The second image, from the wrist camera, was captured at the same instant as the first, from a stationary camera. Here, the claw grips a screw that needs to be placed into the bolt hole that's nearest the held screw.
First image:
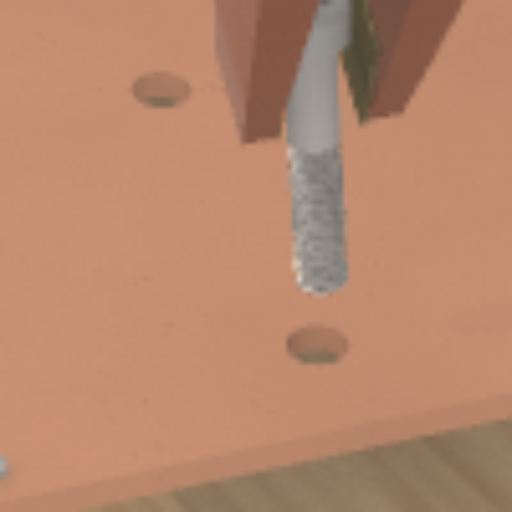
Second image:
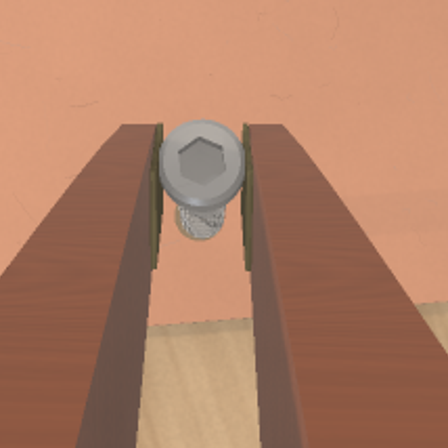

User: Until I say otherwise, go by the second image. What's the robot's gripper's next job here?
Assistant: Swing the screw's tail end 3.9° to the right and 2.9° toward the bottom of the picture, pivoting on its tip. Move the screw 1.3 mm toward the top of the picture. Then slide it straight in.

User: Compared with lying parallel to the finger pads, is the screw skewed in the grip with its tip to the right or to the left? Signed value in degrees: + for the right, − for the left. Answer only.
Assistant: 0.0
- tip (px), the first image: [322, 280]
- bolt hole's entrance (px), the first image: [317, 345]
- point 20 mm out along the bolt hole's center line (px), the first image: [323, 202]
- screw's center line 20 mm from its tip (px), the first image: [313, 131]
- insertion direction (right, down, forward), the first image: [-0.03, 0.74, 0.67]
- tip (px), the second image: [202, 217]
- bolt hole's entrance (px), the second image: [199, 215]
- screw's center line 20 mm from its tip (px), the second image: [202, 190]
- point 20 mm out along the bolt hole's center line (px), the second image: [209, 198]
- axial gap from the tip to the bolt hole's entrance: 10.3 mm
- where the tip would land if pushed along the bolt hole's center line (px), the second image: [197, 225]
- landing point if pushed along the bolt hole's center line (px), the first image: [318, 352]

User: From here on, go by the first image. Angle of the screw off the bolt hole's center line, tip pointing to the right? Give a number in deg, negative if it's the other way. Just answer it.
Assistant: 4.6
